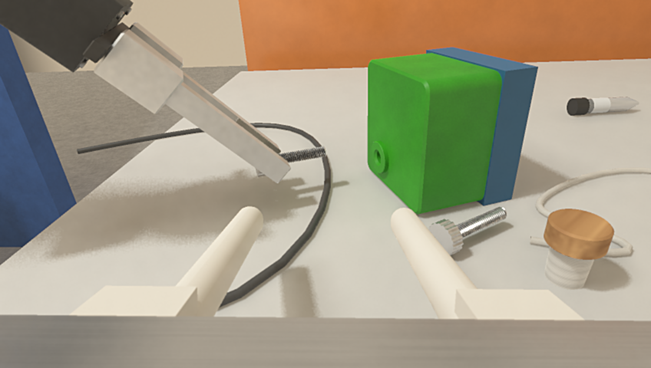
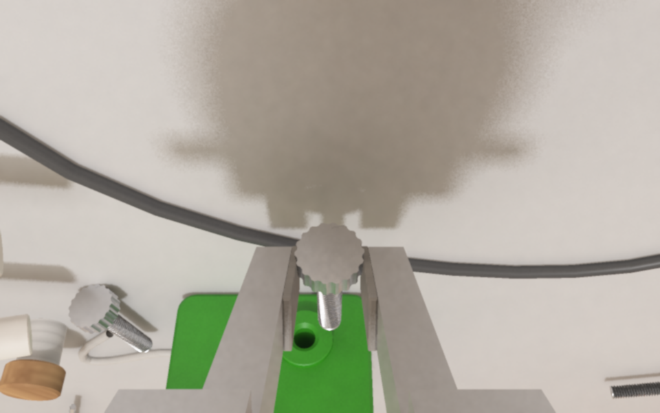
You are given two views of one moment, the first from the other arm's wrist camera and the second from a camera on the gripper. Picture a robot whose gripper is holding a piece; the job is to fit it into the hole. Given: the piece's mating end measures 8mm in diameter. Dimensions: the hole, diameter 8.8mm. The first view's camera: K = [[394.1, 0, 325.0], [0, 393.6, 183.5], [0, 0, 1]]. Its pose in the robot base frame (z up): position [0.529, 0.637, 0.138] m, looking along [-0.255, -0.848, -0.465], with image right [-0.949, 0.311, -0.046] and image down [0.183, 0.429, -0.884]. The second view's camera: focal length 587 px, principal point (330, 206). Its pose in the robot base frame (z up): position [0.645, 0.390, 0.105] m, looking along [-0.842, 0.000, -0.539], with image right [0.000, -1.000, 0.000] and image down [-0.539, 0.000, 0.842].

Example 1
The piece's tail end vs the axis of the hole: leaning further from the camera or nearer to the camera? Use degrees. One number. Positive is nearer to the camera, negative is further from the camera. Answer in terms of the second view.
0.0
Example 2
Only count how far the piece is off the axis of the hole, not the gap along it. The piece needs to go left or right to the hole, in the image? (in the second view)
Left
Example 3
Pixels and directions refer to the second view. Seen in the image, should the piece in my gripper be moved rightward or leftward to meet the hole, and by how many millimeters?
Leftward, 9.7 mm
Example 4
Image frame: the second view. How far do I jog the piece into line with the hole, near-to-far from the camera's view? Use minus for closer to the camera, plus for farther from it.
+7.8 mm
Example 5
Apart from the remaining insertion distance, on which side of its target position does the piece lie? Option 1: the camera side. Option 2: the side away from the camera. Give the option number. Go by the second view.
1
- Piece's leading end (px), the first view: (324, 151)
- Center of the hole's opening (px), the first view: (377, 157)
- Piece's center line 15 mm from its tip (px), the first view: (304, 154)
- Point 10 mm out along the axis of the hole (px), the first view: (364, 159)
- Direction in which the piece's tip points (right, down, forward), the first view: [0.95, -0.18, 0.26]
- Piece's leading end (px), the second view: (329, 319)
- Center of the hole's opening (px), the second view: (304, 336)
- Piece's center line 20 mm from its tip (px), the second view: (329, 295)
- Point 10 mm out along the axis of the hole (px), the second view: (303, 327)
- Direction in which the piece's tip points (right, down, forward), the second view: [0.00, 0.54, 0.84]
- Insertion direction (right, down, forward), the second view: [0.00, 0.54, 0.84]
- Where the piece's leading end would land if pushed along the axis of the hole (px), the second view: (329, 354)
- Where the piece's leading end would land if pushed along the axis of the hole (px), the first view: (371, 143)
